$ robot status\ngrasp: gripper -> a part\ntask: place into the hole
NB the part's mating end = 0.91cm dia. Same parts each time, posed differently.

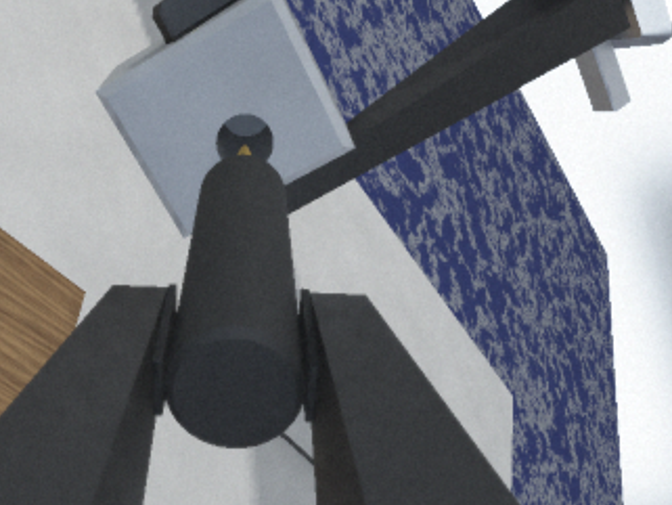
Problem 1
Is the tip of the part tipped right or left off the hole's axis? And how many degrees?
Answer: 0.0 degrees

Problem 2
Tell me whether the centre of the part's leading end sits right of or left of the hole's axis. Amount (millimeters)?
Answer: 0 mm

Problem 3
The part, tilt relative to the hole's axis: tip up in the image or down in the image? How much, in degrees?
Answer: 0.0 degrees

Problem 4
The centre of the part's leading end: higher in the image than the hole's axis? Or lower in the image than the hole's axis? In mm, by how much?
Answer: 0 mm
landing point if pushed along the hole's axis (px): (244, 143)

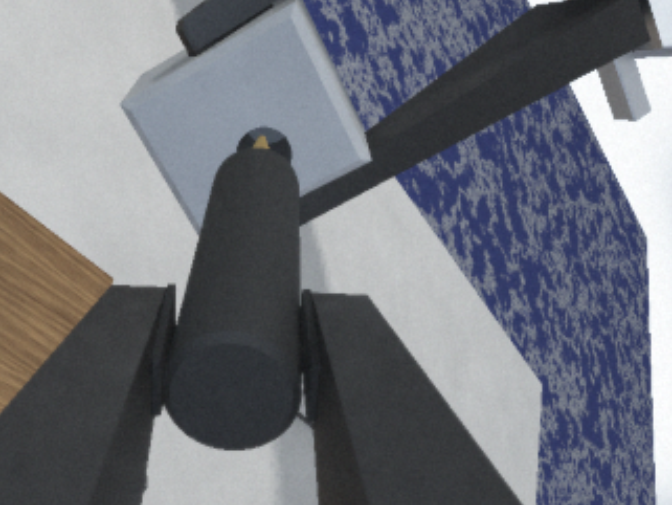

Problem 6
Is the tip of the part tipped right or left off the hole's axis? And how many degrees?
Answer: 0.0 degrees

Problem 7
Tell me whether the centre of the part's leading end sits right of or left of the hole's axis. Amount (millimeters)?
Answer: left, 1 mm

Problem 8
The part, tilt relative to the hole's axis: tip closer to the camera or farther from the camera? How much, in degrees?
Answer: 0.0 degrees

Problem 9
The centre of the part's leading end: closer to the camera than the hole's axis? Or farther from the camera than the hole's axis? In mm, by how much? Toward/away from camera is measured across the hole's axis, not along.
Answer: closer, 6 mm
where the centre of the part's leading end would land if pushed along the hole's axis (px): (263, 127)

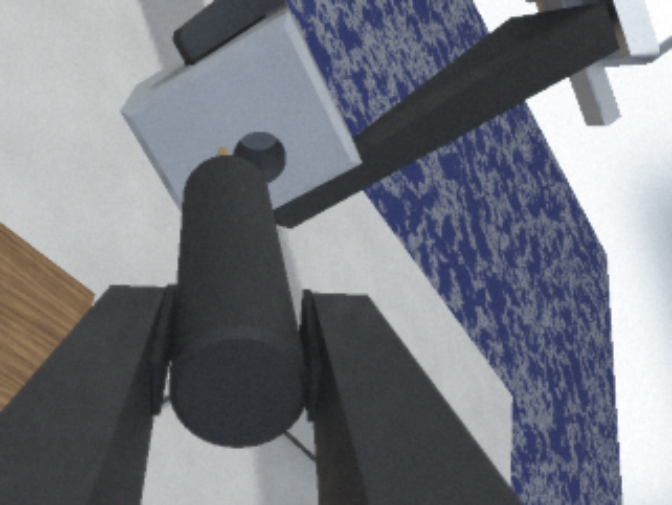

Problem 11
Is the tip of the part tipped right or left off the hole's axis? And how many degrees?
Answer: left, 2.8 degrees

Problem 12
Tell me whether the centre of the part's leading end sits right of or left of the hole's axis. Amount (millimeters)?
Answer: left, 8 mm

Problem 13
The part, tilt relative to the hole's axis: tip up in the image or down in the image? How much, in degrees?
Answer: down, 0.2 degrees

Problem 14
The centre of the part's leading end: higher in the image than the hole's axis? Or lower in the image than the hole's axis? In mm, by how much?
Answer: higher, 6 mm
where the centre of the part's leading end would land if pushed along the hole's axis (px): (225, 130)

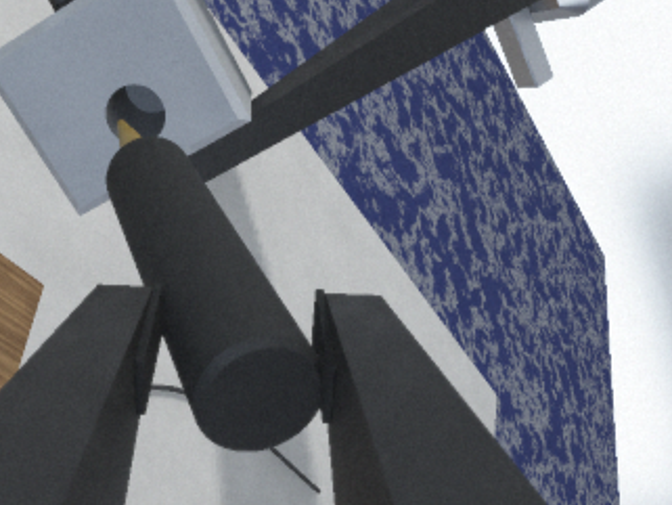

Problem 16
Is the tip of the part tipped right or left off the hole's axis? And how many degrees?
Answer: left, 16.2 degrees

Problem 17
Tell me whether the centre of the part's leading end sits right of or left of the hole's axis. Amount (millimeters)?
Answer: left, 3 mm

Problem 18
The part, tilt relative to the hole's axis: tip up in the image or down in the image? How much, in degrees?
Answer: up, 4.1 degrees

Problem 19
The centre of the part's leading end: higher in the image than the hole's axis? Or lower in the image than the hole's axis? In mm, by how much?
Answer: lower, 1 mm
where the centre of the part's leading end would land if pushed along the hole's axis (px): (123, 120)

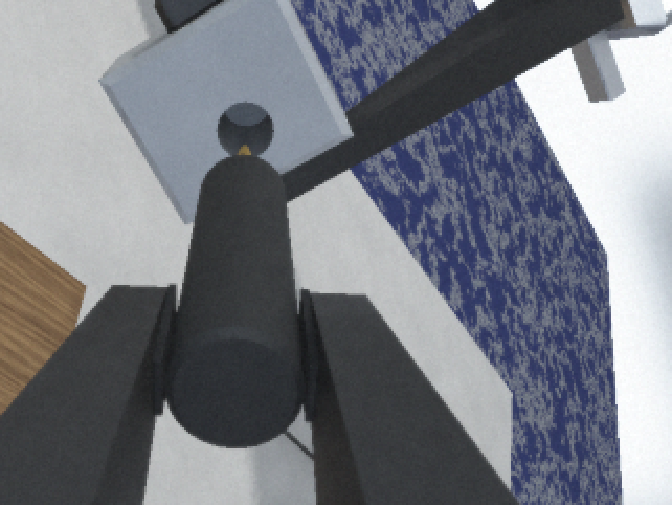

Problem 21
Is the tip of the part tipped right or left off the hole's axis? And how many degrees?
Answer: 0.0 degrees

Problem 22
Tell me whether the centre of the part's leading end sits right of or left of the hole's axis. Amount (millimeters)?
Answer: 0 mm

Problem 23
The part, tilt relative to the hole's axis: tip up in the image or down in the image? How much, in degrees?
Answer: 0.0 degrees

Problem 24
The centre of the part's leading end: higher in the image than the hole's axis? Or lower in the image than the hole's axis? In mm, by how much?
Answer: lower, 2 mm
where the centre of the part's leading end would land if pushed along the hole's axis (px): (245, 138)

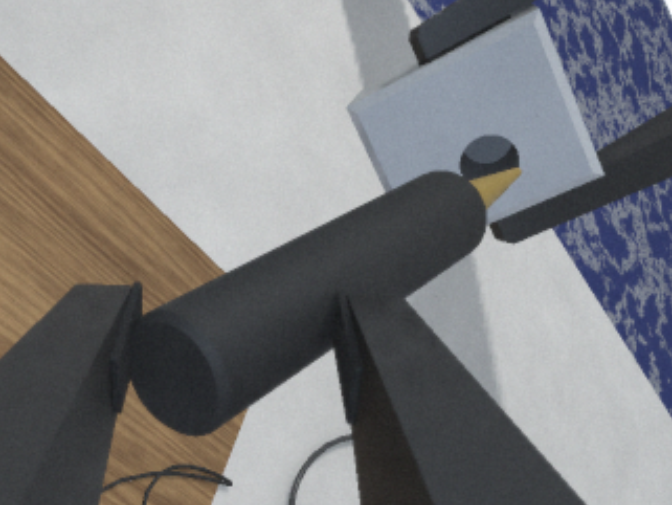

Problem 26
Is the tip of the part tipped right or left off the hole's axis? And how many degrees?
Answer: right, 23.3 degrees

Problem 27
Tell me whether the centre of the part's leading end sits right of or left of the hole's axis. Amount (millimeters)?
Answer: right, 4 mm

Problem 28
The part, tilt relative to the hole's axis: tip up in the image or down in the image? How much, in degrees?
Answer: up, 3.2 degrees

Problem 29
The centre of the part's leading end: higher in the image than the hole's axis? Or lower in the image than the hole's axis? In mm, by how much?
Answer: higher, 3 mm
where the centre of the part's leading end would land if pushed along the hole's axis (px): (512, 149)
